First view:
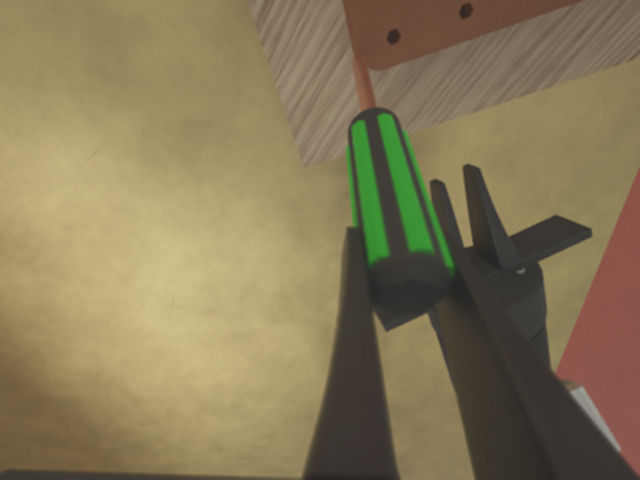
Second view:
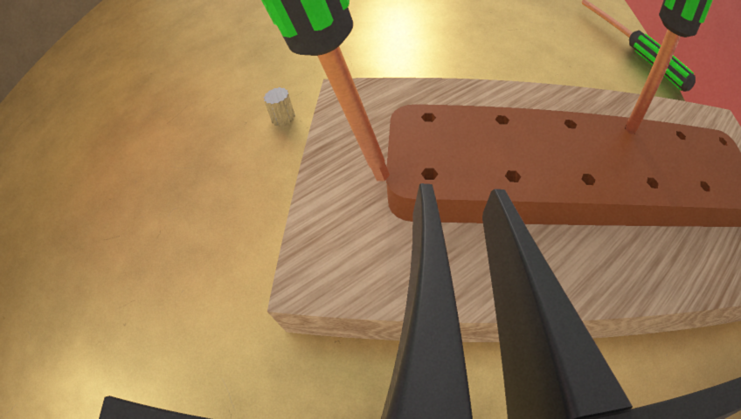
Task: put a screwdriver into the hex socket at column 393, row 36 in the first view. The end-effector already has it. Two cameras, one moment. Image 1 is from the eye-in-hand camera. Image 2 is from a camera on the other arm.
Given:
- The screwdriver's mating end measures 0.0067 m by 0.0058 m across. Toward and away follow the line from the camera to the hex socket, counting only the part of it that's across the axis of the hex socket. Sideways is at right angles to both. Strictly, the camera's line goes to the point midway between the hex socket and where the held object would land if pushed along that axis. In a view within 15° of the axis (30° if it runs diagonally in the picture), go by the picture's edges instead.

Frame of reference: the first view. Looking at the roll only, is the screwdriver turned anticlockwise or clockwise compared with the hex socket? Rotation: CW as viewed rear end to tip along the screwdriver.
clockwise
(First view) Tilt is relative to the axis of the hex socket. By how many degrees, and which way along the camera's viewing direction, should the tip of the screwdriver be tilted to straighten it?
2° toward the camera
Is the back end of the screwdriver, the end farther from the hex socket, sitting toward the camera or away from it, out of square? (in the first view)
Toward the camera
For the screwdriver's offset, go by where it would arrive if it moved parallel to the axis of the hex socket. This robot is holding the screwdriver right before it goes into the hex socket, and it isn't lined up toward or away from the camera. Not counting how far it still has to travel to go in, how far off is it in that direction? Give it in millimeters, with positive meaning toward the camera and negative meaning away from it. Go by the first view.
+11.5 mm
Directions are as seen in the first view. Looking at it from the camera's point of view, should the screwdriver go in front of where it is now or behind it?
behind
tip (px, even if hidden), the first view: (358, 60)
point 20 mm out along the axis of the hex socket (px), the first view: (406, 42)
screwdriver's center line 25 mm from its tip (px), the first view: (362, 80)
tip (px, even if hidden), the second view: (382, 175)
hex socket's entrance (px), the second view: (429, 173)
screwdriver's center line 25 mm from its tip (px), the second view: (366, 138)
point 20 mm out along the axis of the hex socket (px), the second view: (431, 140)
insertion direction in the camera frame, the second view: [0.08, 0.56, 0.82]
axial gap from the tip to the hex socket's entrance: 3.3 mm
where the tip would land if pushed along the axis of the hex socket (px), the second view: (382, 180)
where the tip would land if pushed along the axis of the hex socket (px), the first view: (357, 59)
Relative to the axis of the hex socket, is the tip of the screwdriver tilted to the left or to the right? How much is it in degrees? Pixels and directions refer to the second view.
right, 9°
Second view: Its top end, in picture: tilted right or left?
left
